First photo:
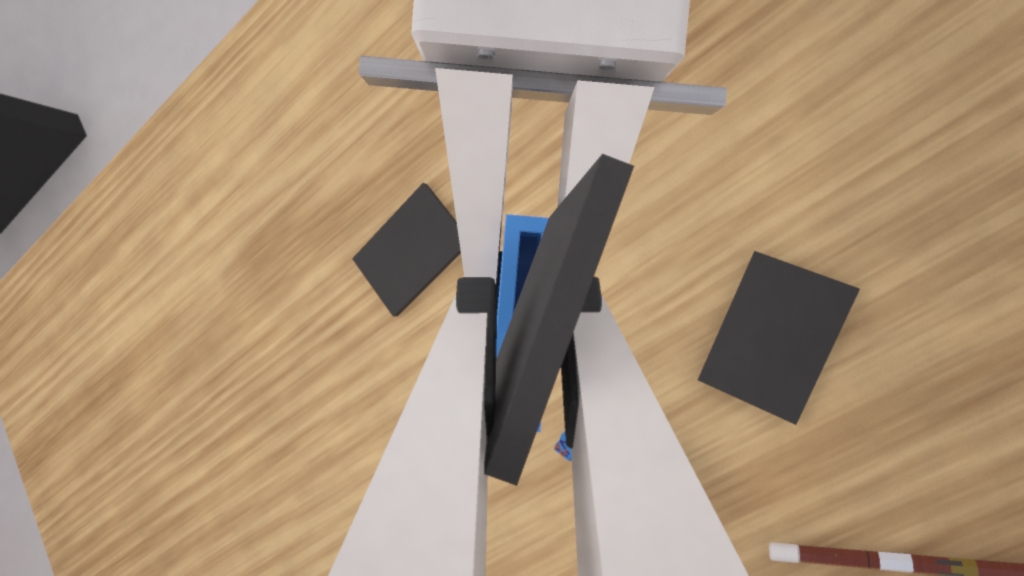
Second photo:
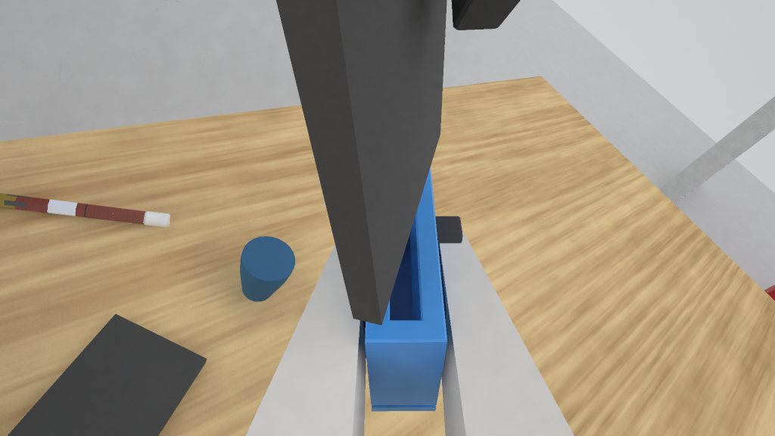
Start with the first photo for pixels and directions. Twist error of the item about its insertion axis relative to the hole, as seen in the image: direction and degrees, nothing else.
clockwise 16°
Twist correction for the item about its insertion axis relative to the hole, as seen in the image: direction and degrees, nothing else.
counterclockwise 16°
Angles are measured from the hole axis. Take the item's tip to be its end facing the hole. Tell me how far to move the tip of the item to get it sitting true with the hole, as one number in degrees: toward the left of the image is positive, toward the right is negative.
-3°
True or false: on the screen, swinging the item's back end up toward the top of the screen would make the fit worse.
True
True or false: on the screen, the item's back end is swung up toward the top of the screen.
True
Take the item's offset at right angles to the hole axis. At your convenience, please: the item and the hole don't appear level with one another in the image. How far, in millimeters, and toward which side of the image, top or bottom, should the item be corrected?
Toward the bottom, 5.0 mm
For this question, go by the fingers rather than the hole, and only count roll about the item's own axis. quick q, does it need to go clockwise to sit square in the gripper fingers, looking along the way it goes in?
no
